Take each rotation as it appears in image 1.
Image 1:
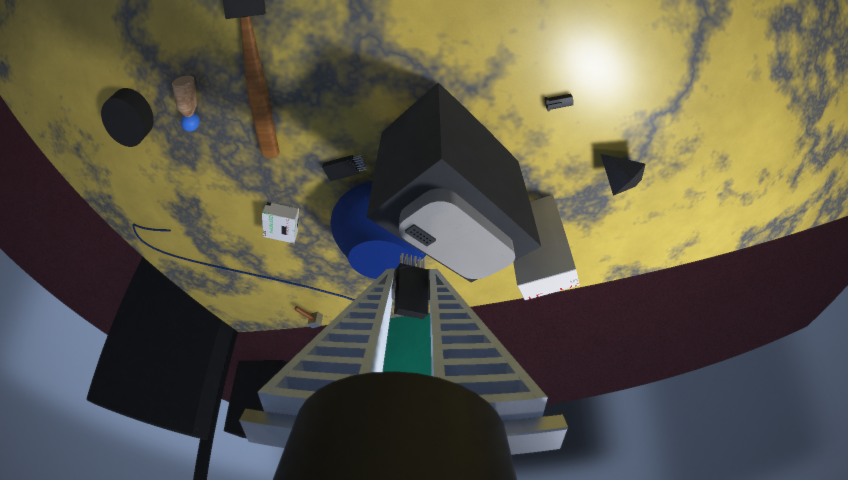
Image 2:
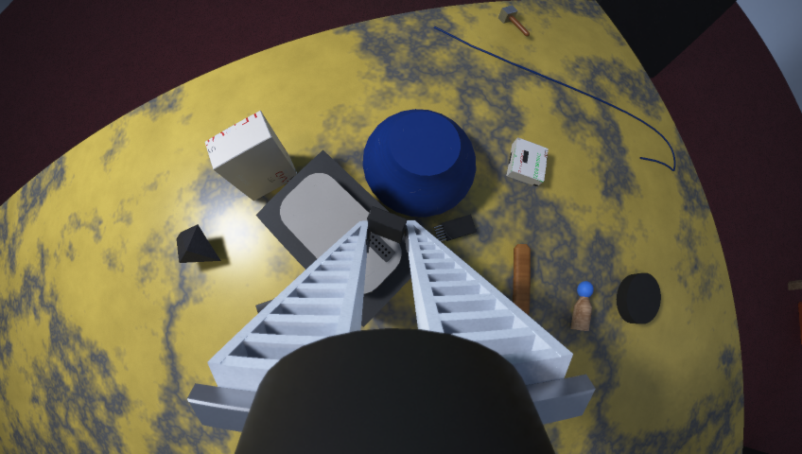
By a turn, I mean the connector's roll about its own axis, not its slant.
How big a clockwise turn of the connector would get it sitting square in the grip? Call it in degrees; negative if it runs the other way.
-23
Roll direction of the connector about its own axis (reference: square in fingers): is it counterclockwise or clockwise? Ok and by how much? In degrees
23 deg clockwise
